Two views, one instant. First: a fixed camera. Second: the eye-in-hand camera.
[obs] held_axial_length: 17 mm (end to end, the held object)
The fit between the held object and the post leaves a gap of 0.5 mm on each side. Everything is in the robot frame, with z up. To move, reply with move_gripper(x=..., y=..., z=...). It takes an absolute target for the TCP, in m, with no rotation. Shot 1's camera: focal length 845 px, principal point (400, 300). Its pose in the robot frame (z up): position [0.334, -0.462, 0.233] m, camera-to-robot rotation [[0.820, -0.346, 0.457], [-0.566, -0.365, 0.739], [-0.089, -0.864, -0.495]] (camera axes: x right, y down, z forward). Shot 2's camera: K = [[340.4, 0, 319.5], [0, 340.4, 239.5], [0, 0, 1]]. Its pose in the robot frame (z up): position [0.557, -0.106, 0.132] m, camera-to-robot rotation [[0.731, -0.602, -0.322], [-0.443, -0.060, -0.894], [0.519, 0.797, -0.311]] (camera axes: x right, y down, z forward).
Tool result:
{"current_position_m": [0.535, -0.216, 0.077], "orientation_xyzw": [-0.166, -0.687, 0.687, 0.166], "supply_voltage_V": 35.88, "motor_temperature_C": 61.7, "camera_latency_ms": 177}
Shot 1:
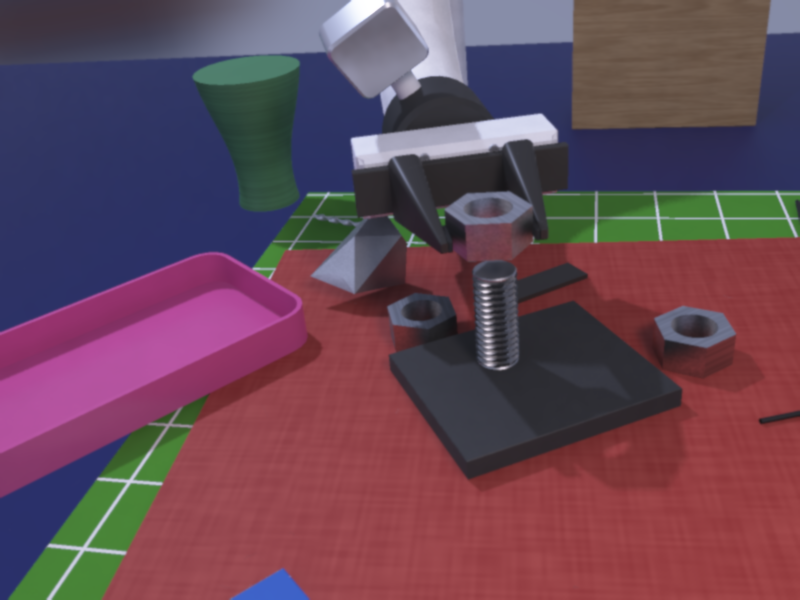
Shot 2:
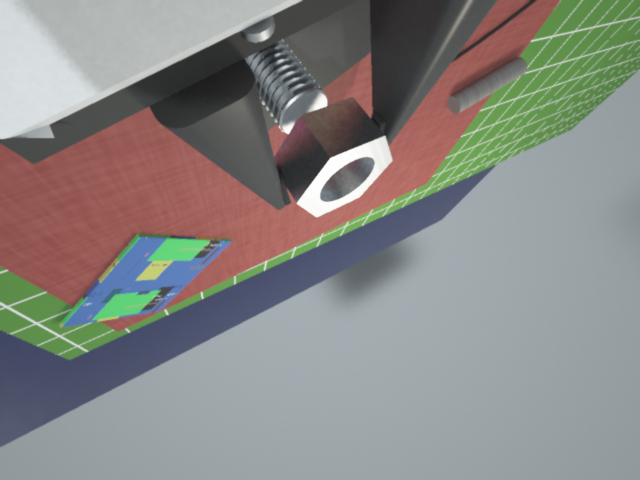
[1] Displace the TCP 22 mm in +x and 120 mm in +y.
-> move_gripper(x=0.557, y=-0.096, z=0.077)
